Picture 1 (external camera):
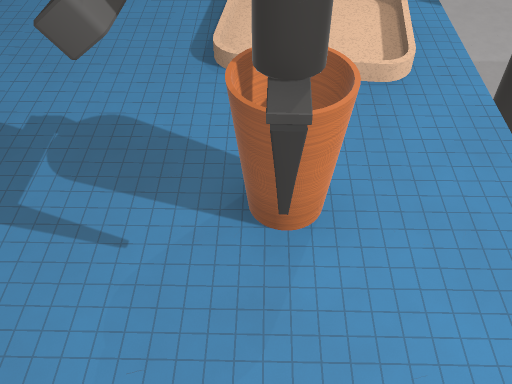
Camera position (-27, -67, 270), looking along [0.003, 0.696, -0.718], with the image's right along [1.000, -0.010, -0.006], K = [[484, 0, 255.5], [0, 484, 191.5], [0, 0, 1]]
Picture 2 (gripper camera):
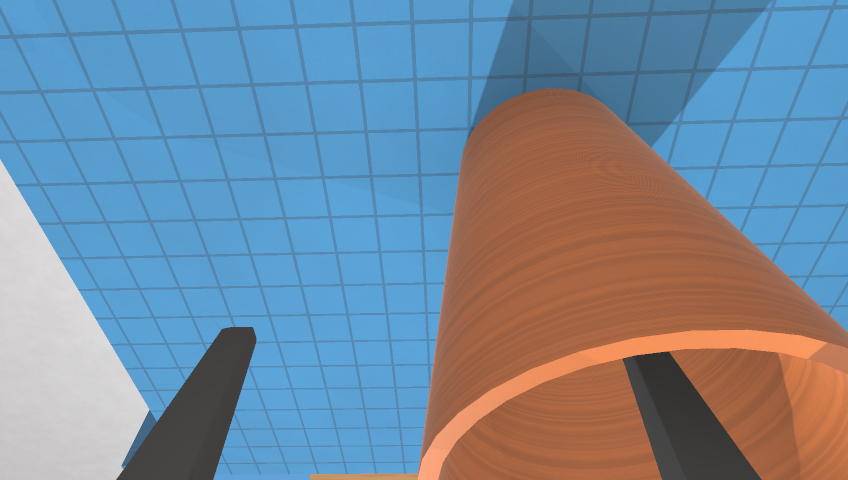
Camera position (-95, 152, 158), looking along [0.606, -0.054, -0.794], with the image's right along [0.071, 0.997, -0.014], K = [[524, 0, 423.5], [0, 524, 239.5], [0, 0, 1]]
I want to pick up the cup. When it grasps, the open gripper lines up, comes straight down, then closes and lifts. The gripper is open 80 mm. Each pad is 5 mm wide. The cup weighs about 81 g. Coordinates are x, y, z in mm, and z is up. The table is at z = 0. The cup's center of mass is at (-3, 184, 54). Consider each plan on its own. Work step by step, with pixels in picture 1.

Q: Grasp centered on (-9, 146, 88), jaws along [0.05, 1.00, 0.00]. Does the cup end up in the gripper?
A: Open fingertips: (285, 196) and (285, 105)
Their height above the table: 88 mm
Way in: clear.
The fingers overlap it by 24 mm from their tips.
Width at the pads: 6 mm
Once gripped, the pads press on it about 5° from head-on.
Weight: about 81 g
Center of mass: (288, 148), 37 mm horizontally from the middle of where it's gripped
The pads can hold that.
Answer: Yes

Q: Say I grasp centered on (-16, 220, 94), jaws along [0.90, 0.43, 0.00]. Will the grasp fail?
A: Open fingertips: (213, 83) and (319, 54)
Their height above the table: 94 mm
Way in: clear.
The fingers overlap it by 18 mm from their tips.
They meet a corner or a slope.
That's too steep for friction to hold.
Answer: Yes.

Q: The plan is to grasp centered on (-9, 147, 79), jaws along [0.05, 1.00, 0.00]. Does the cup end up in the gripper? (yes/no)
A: Open fingertips: (283, 206) and (284, 115)
Their height above the table: 79 mm
Way in: clear.
The fingers overlap it by 33 mm from their tips.
Width at the pads: 6 mm
Once gripped, the pads press on it about 5° from head-on.
Weight: about 81 g
Center of mass: (288, 148), 37 mm horizontally from the middle of where it's gripped
The pads can hold that.
Answer: yes
